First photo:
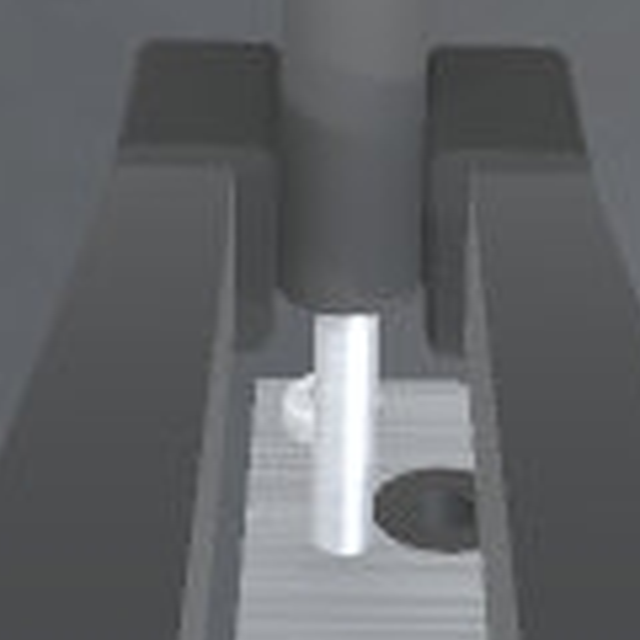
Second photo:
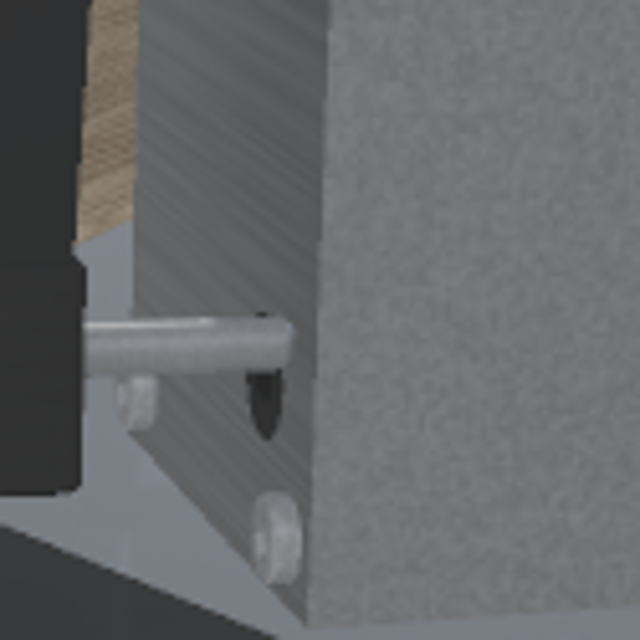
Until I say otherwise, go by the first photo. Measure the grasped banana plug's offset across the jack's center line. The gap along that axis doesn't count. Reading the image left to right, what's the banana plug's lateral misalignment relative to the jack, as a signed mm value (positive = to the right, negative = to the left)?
-6.6 mm
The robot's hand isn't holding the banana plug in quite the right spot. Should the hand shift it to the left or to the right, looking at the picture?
It should shift it to the right.
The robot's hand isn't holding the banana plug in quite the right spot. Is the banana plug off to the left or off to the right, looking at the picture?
It's off to the left.
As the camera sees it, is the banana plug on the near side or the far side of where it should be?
the near side
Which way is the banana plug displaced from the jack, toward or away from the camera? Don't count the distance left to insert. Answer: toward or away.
toward
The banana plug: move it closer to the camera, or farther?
Farther
